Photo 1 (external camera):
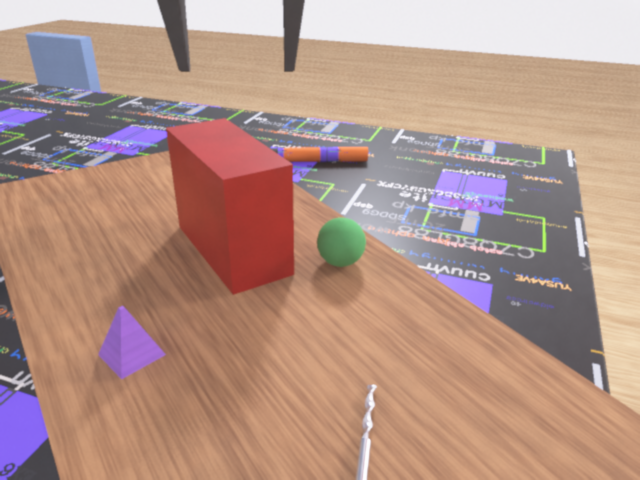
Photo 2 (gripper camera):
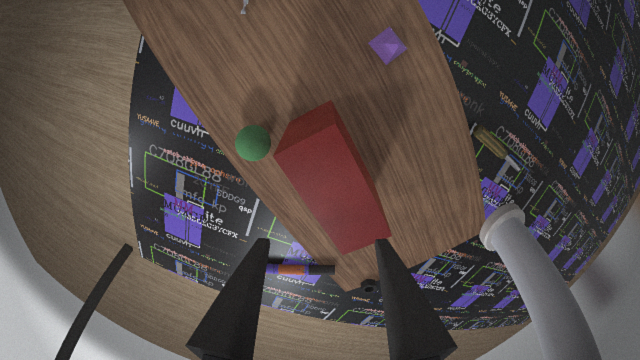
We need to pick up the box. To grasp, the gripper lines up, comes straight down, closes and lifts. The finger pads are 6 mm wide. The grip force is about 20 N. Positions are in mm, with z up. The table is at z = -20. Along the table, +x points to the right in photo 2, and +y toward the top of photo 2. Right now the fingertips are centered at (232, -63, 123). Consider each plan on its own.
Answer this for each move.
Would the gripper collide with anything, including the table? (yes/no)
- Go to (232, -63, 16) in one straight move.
yes
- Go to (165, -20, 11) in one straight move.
yes
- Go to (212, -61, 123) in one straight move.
no
